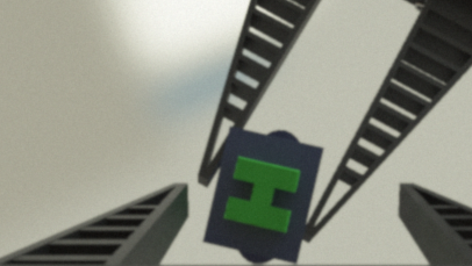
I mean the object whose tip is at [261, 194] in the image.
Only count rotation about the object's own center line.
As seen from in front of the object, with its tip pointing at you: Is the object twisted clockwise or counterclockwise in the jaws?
counterclockwise
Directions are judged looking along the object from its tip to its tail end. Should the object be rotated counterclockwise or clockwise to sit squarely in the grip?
clockwise
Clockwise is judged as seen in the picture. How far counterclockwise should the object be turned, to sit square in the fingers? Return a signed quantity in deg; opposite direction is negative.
-15
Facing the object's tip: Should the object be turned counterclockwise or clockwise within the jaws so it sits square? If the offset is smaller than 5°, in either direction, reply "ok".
clockwise
